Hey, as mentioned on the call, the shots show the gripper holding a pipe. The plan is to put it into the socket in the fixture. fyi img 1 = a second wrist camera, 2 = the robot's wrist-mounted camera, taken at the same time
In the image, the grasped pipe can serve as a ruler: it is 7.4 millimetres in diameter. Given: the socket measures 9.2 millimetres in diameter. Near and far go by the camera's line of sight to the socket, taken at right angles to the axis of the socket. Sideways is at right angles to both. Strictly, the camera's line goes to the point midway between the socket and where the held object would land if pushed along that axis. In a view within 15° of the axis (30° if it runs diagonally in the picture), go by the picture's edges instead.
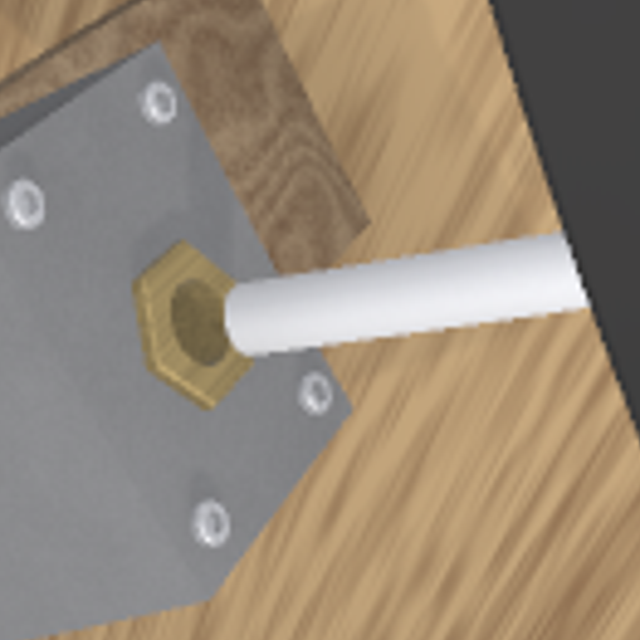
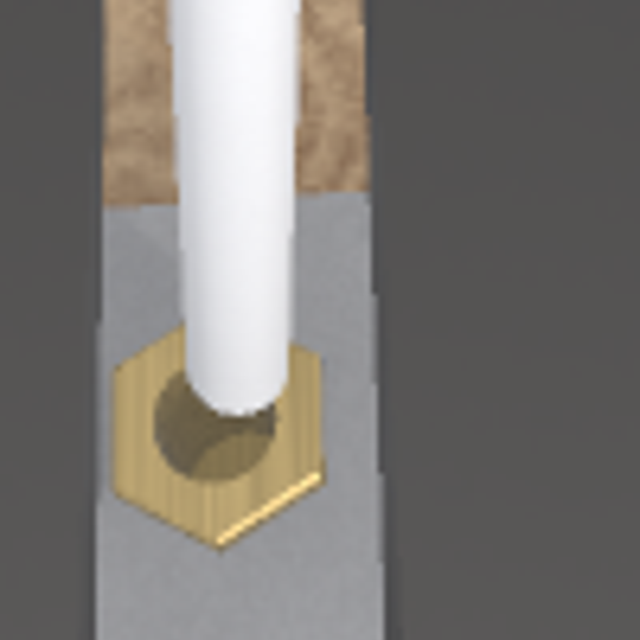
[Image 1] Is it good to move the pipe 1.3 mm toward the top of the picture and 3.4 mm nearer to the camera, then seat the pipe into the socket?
Not yet. Tilt the pipe's back end 7.9 deg toward the top of the picture and 2.6 deg nearer to the camera, pivoting on its tip. Then make that move, and guide it straight in.
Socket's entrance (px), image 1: (200, 322)
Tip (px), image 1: (245, 319)
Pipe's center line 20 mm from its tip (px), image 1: (401, 296)
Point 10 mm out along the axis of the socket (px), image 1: (268, 298)
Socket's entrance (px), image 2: (214, 419)
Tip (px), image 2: (237, 363)
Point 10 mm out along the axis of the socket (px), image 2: (192, 371)
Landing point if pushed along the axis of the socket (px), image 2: (244, 379)
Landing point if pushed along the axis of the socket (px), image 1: (224, 327)
